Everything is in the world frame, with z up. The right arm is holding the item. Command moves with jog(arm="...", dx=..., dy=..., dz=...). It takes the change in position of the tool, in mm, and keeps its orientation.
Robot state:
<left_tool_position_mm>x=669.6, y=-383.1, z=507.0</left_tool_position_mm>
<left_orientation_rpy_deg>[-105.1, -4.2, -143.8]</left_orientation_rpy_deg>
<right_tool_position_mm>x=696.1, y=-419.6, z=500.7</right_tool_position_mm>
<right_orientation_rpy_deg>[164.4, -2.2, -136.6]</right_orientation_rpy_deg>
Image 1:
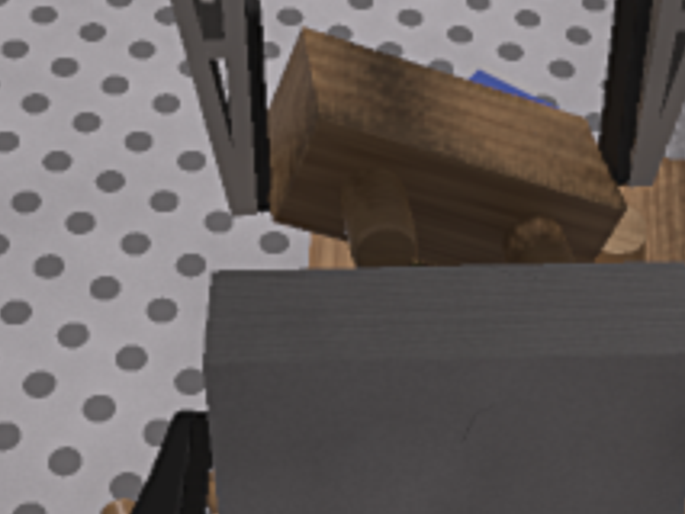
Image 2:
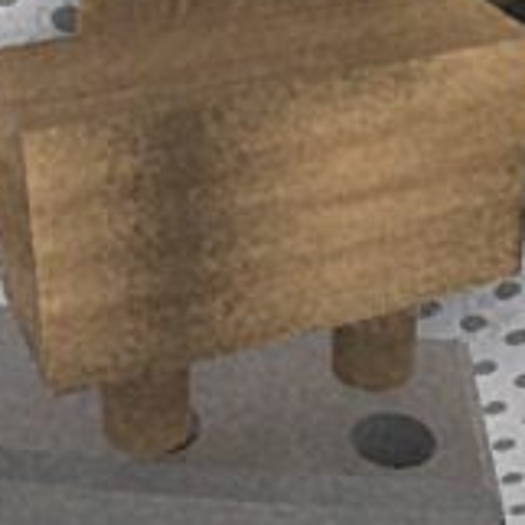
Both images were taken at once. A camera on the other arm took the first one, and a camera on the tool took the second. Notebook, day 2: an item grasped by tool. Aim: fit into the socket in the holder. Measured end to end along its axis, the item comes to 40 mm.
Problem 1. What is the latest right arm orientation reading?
[164.4, -2.2, -136.6]
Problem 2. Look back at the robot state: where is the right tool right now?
x=696.1, y=-419.6, z=500.7
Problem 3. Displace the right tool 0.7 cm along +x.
jog(arm="right", dx=7.0, dy=0.0, dz=0.0)
